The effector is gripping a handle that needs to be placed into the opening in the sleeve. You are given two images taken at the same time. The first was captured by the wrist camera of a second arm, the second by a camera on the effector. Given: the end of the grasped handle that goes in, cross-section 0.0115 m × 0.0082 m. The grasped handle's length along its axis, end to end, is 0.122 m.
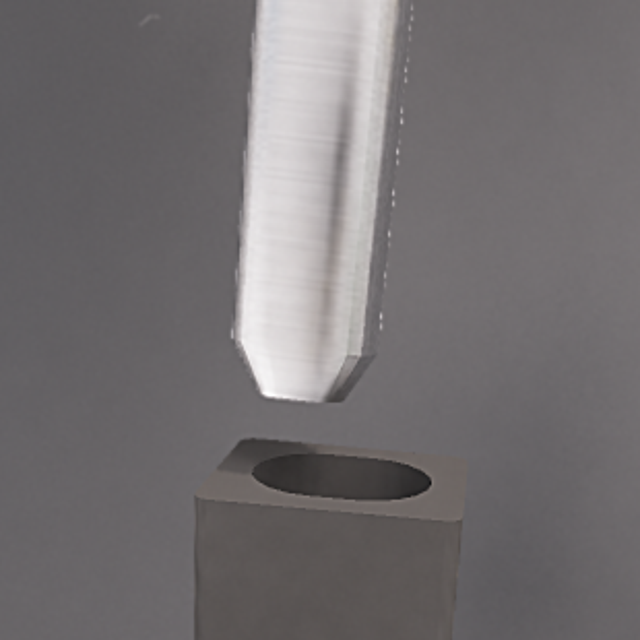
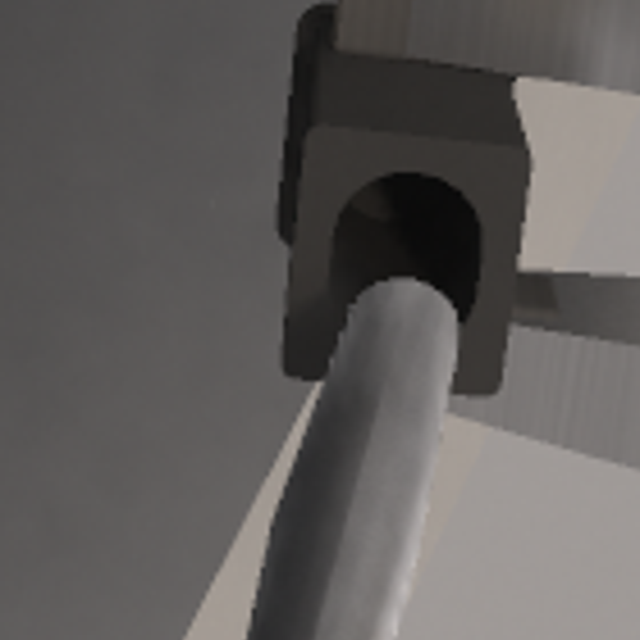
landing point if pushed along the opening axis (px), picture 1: (298, 471)
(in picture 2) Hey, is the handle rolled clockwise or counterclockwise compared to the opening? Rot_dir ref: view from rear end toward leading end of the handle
clockwise
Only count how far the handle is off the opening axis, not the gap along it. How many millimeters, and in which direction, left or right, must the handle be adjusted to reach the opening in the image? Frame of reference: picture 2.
1 mm, right
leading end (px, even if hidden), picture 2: (401, 338)
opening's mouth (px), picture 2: (405, 264)
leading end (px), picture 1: (301, 395)
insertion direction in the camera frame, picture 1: [-0.09, 0.94, 0.32]
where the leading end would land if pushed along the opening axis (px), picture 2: (400, 309)
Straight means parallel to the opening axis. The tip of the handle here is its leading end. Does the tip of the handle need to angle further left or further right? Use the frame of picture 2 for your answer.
Further left
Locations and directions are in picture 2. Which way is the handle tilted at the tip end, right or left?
Right
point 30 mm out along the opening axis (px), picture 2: (416, 412)
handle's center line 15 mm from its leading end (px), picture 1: (317, 200)
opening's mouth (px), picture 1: (342, 475)
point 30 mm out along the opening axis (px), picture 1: (363, 80)
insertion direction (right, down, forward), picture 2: [-0.11, -0.31, 0.94]
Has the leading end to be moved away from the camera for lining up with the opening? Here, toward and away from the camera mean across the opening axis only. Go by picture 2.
no
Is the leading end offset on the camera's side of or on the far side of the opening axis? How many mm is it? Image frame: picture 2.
4 mm to the far side
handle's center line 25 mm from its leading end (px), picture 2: (368, 458)
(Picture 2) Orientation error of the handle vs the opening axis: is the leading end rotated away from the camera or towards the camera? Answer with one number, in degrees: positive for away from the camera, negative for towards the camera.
3
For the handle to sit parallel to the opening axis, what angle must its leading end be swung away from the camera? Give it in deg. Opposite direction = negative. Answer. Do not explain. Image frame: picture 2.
-3
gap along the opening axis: 6 mm
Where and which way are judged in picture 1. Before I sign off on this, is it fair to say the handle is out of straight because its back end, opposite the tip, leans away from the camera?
Yes
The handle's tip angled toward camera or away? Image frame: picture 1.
toward
